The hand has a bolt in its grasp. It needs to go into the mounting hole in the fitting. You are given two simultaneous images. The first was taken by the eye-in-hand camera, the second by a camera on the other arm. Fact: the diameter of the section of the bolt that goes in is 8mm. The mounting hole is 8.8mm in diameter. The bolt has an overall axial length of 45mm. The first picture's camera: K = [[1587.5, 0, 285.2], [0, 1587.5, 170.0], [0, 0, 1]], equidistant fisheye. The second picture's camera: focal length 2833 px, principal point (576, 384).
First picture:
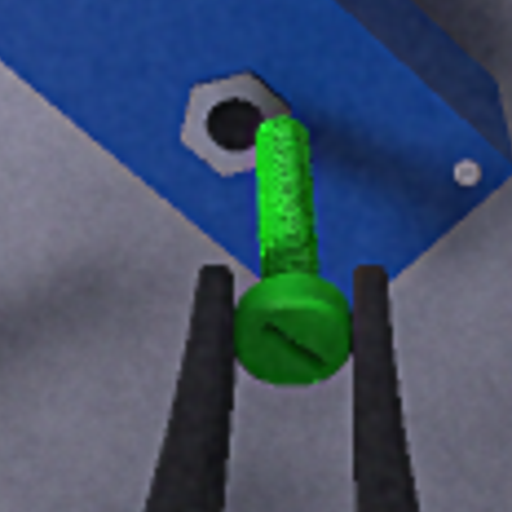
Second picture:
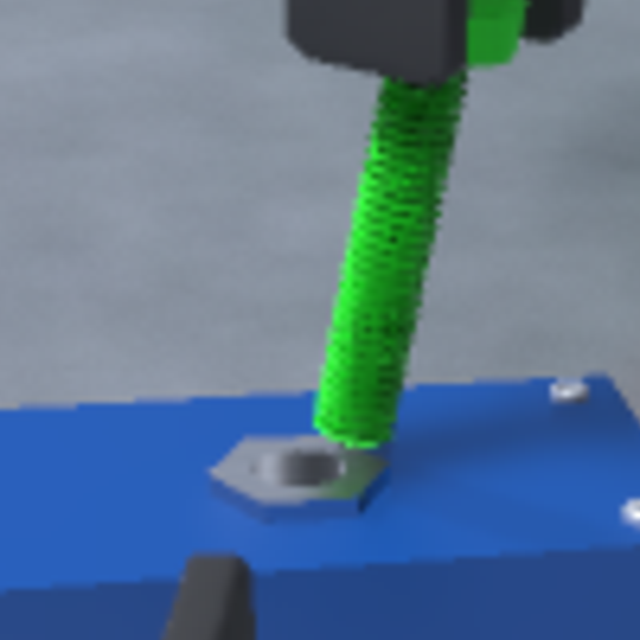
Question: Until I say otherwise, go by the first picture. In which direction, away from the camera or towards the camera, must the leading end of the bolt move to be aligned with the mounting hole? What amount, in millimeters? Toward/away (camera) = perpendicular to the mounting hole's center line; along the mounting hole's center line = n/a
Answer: 0.4 mm towards
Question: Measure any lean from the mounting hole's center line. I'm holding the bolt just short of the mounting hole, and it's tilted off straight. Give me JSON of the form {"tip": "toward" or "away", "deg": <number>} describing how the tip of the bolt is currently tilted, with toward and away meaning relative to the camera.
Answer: {"tip": "toward", "deg": 10}
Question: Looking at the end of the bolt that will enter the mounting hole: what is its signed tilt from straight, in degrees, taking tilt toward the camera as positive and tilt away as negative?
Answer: 10°
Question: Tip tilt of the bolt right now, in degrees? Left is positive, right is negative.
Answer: +4°
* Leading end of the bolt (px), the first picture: (282, 137)
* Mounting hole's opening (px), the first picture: (235, 125)
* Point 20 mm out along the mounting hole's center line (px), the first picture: (227, 186)
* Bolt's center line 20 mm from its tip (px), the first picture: (287, 221)
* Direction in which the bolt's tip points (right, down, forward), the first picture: [-0.03, -0.59, 0.81]
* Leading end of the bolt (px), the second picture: (352, 429)
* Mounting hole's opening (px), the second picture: (299, 468)
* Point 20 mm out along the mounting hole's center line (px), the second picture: (299, 267)
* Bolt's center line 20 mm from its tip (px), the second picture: (391, 238)
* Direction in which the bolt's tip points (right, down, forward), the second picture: [-0.21, 0.89, 0.41]
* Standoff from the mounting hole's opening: 1.9 mm
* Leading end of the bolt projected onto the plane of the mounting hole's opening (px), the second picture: (352, 447)
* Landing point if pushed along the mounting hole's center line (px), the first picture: (282, 132)
